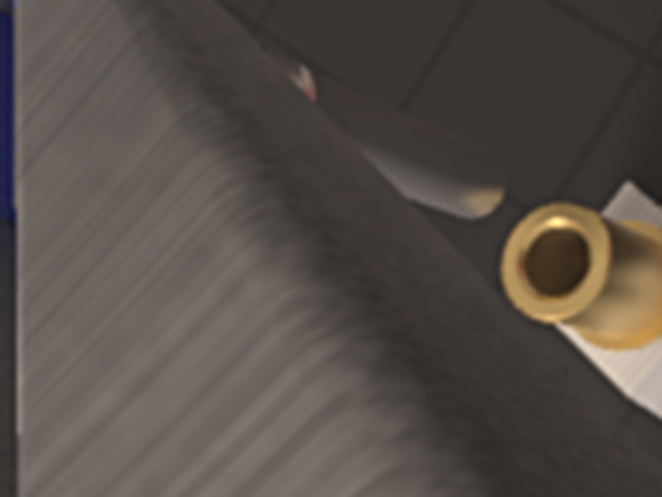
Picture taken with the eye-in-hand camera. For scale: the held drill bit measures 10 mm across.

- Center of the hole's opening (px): (554, 260)
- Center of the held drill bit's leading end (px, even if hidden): (478, 184)
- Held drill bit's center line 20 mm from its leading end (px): (406, 155)
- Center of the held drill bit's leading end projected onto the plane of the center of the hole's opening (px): (523, 203)
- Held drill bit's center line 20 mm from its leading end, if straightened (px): (410, 154)
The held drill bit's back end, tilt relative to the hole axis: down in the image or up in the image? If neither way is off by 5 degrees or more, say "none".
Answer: none
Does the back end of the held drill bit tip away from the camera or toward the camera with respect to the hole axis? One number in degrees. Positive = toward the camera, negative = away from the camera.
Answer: -1.5
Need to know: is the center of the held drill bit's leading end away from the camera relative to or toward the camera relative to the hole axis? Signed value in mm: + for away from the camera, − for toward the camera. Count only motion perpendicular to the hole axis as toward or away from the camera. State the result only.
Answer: 9
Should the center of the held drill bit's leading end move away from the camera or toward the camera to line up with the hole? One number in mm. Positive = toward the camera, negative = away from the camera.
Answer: 9
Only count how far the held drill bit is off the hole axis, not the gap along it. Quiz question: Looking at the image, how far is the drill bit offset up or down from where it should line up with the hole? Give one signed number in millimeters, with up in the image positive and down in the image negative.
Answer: +6 mm
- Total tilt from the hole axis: 1.8 degrees
